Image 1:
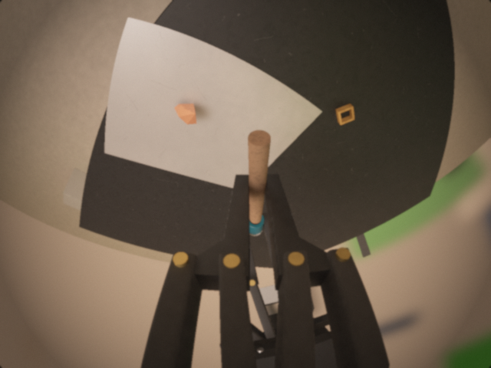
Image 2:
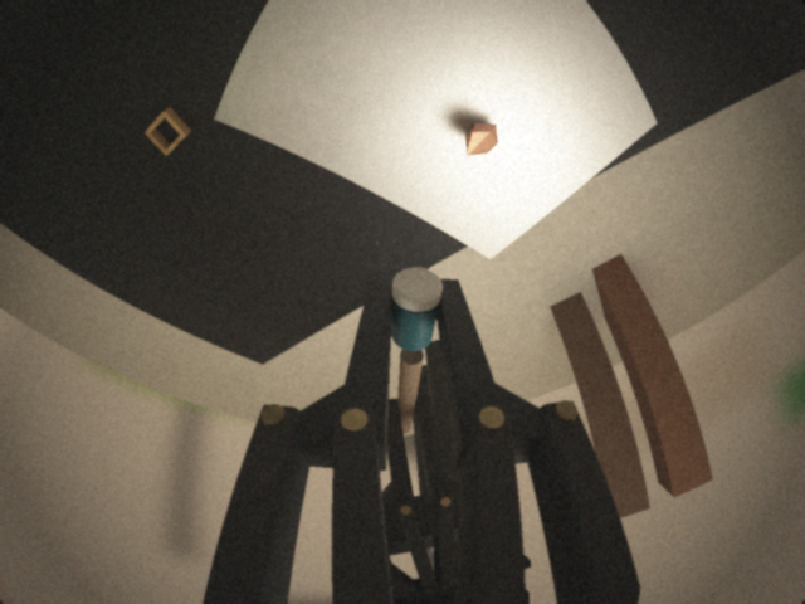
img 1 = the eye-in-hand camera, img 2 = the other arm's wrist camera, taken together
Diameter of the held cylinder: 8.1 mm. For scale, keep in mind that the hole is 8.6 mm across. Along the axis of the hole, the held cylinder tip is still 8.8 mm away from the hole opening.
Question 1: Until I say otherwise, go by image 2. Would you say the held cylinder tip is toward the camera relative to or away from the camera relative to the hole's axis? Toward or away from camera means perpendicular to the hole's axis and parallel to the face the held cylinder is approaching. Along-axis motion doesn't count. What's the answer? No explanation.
toward
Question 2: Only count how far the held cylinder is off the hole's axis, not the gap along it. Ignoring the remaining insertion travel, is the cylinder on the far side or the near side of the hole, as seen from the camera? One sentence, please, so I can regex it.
It is on the near side.
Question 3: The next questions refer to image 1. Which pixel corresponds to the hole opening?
(255, 219)
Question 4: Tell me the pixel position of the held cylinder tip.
(255, 218)
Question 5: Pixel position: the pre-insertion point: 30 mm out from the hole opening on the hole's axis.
(256, 202)
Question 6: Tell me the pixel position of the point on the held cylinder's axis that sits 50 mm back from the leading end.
(257, 180)
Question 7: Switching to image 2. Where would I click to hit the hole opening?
(411, 334)
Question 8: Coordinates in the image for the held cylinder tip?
(411, 354)
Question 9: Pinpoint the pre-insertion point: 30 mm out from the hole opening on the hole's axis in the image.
(406, 377)
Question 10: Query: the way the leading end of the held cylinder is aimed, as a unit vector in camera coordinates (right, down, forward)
[0.04, -0.66, -0.75]
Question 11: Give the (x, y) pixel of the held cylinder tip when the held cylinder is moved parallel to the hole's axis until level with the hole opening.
(413, 340)
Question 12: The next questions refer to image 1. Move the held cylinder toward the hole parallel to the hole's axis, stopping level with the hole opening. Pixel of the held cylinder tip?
(255, 222)
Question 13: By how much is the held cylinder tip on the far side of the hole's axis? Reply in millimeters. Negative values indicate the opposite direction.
-2.4
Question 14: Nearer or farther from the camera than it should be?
nearer
